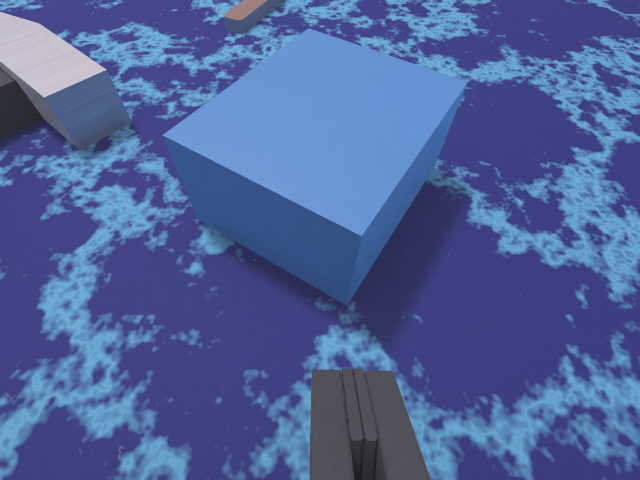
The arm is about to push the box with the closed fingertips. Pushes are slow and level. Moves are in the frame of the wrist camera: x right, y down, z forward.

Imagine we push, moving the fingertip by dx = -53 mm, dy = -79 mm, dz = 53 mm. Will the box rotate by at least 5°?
Yes.

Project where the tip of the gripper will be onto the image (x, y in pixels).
(205, 145)

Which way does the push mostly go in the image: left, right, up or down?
up

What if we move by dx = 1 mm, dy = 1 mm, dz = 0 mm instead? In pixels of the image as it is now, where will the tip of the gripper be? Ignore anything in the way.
(353, 410)

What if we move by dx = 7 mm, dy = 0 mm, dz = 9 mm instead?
(374, 392)

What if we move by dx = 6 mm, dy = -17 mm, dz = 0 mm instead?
(376, 340)
